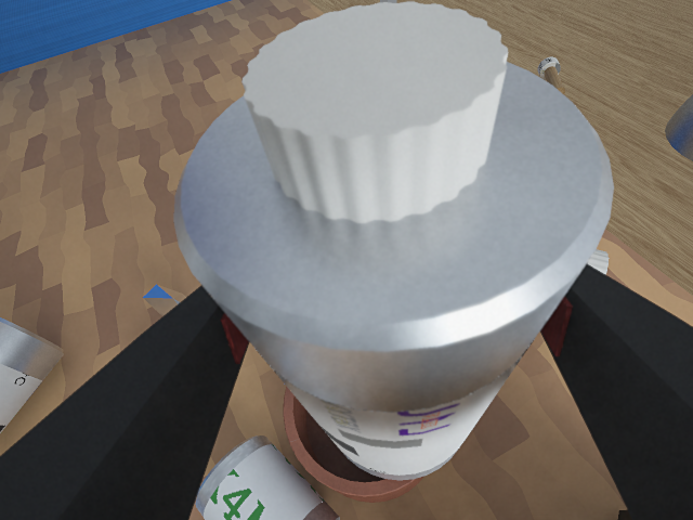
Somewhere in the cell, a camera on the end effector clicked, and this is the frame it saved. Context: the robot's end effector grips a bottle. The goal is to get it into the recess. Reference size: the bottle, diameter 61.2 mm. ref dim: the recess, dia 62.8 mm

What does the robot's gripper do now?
Shift the bottle 0.0134 m left and 0.0020 m away from the camera. Then guide it straight in.
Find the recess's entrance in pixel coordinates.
(363, 398)
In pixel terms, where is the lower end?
(395, 397)
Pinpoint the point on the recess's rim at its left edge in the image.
(293, 408)
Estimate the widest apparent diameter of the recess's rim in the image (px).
150
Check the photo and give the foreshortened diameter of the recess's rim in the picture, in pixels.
143
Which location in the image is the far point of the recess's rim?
(355, 332)
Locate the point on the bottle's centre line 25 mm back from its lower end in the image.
(393, 379)
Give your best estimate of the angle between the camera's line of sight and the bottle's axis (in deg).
15
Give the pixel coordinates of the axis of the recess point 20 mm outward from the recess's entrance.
(359, 384)
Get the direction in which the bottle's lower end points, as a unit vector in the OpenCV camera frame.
[0.13, 0.58, 0.80]
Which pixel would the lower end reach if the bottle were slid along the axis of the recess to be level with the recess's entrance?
(395, 398)
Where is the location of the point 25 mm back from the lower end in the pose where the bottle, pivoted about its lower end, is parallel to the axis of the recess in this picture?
(394, 379)
